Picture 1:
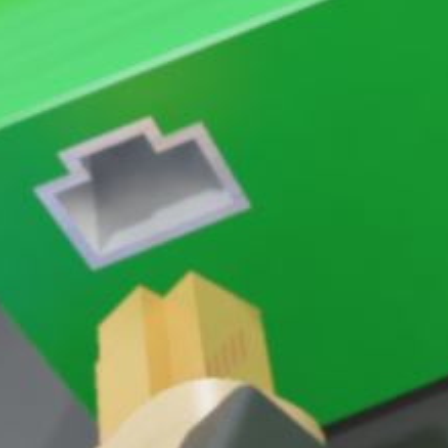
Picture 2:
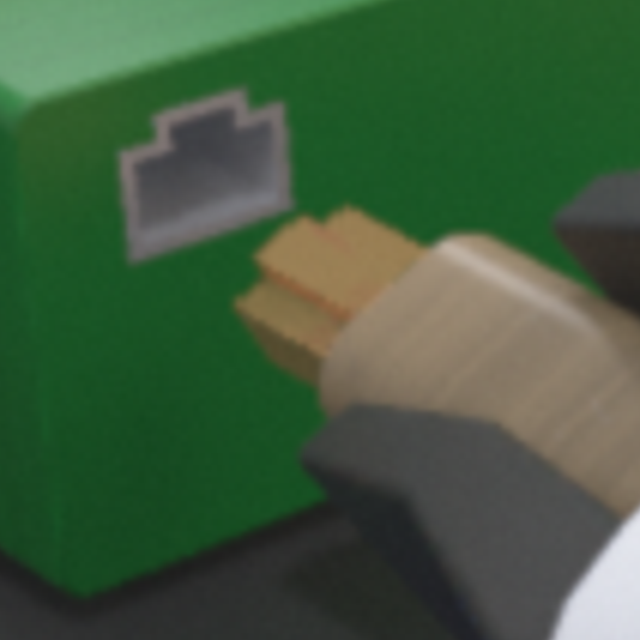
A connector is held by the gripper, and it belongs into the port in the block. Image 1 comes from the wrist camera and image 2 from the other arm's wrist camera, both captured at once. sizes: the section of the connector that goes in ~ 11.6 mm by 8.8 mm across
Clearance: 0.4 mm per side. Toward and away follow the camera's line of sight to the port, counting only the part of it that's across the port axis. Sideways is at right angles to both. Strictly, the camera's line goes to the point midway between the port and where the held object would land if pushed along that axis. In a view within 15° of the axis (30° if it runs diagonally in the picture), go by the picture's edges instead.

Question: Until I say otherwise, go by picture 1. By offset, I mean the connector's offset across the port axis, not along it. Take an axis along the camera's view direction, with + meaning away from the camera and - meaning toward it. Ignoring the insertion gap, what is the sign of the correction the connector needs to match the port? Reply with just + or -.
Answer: -
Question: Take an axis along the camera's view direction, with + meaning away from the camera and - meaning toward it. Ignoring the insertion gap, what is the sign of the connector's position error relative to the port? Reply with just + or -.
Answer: +
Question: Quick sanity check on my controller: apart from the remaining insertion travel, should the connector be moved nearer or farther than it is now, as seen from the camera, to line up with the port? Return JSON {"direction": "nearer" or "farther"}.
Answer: {"direction": "nearer"}
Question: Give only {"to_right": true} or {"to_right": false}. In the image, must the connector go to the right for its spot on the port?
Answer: {"to_right": false}
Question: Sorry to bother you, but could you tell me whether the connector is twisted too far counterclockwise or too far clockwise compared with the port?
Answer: Counterclockwise
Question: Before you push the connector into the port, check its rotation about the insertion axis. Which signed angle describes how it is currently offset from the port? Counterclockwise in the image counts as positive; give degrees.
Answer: +26°
